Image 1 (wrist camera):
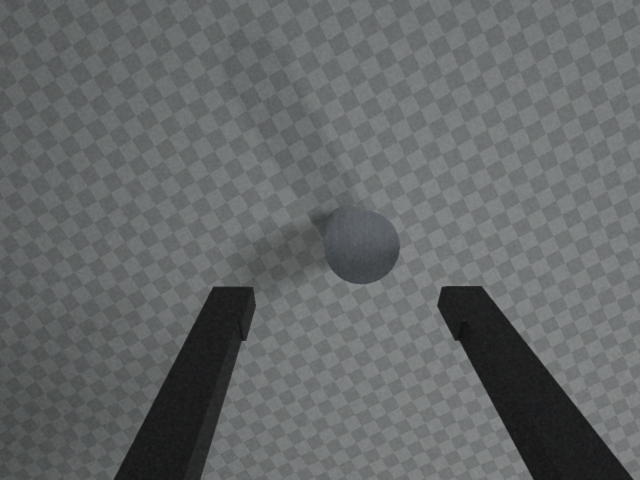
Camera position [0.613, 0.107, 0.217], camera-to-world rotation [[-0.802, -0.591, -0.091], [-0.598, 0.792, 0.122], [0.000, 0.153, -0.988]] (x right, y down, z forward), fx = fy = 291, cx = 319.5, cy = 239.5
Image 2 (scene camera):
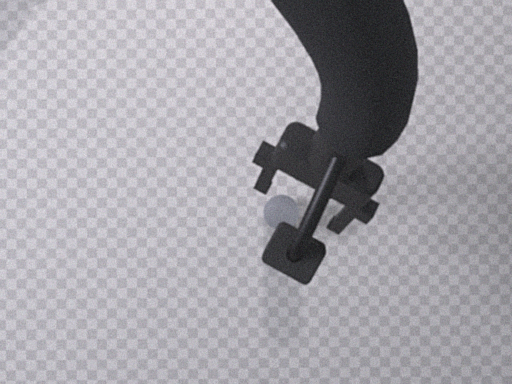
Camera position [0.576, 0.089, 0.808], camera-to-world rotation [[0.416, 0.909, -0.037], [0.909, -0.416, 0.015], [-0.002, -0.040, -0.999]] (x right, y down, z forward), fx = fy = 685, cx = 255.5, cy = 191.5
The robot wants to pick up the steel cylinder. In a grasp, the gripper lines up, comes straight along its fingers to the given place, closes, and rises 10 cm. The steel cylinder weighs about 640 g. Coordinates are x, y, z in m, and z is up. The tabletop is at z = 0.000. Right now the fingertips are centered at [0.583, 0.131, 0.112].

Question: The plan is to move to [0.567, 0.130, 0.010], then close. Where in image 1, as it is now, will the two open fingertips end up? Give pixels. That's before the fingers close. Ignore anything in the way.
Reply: [304, 258] and [399, 258]

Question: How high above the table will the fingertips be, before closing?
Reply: 0.010 m

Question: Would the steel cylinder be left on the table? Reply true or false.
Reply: true

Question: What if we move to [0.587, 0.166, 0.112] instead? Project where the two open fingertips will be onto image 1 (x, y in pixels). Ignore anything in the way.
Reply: [195, 358] and [372, 358]

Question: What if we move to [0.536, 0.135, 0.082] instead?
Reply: [341, 335] and [481, 335]

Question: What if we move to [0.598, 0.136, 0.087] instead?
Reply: [232, 265] and [384, 264]

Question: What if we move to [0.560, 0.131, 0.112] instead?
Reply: [303, 329] and [483, 329]
